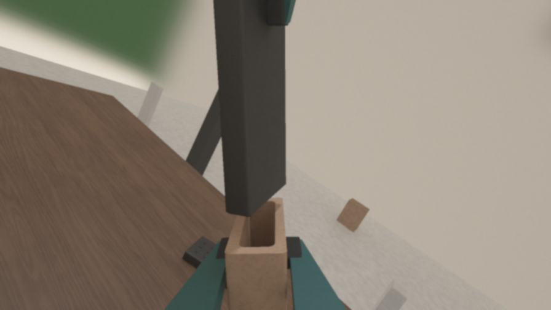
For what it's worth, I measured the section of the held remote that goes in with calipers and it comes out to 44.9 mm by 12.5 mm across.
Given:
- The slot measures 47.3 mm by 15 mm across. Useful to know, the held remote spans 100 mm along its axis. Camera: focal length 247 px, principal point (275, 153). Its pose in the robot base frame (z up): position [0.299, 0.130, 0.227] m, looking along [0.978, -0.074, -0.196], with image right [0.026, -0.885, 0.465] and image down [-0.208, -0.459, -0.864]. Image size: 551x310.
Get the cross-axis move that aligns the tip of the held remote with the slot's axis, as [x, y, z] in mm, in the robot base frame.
[-2.9, 0.1, -0.1]
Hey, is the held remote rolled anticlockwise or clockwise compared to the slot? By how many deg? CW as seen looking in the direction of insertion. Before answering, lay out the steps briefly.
Across its tip, its midline runs from (250, 195) to (269, 198)
Matched to the slot, that would run from (249, 197) to (270, 197)
So it's rolled about 23° clockwise
=> Clockwise, 23°
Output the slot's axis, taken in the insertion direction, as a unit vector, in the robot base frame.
[0.00, -0.48, -0.88]
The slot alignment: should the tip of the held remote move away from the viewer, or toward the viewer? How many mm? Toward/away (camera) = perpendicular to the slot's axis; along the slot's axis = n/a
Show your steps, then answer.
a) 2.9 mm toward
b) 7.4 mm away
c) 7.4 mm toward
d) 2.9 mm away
Tip at (260, 197), slot at (259, 219)
Gap along the axis ≈ 10.6 mm
Pushed straight in, it lands at (260, 216)
Its miss has a component of 2.6 px away from the viewer
Scale that way ≈ 0.91 px/mm
Offset = 2.6 / 0.91 = 2.9 mm
=> a
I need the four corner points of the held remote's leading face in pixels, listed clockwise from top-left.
(227, 213), (268, 183), (285, 185), (249, 217)
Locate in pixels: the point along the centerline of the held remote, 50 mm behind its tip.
(257, 95)
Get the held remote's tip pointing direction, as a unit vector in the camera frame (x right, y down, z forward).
[0.01, 0.98, 0.21]
